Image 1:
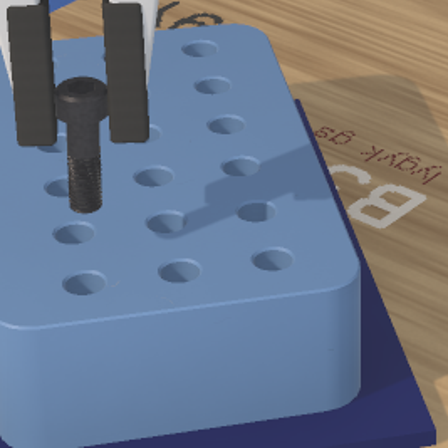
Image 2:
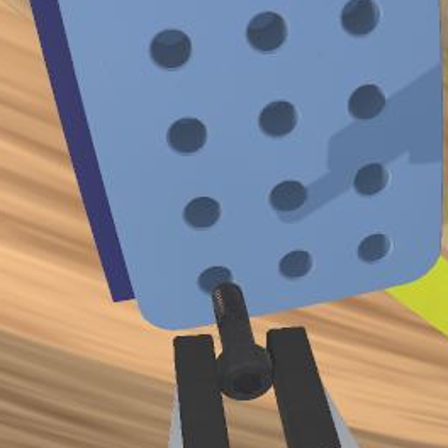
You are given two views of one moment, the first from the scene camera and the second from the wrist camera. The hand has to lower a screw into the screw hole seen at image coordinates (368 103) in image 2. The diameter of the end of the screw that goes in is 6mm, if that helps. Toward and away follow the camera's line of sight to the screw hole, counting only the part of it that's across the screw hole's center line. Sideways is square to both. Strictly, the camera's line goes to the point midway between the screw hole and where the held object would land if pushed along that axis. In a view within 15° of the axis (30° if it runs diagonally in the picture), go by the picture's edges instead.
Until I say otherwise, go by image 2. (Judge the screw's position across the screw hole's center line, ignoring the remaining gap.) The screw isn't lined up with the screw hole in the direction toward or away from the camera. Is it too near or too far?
Too far

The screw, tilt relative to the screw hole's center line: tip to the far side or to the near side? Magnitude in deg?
0°

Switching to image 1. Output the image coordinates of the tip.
(85, 205)

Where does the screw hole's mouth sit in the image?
(241, 165)

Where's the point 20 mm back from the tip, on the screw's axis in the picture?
(82, 108)

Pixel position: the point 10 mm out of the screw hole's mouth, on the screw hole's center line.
(239, 122)

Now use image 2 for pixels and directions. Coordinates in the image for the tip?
(226, 293)

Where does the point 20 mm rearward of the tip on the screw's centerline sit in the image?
(243, 366)

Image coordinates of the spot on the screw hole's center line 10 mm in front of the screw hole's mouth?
(384, 125)

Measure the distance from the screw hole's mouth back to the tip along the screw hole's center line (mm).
12 mm

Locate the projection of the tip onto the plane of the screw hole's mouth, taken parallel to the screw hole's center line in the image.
(219, 256)

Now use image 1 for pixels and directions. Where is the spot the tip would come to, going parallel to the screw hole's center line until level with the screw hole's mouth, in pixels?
(89, 262)
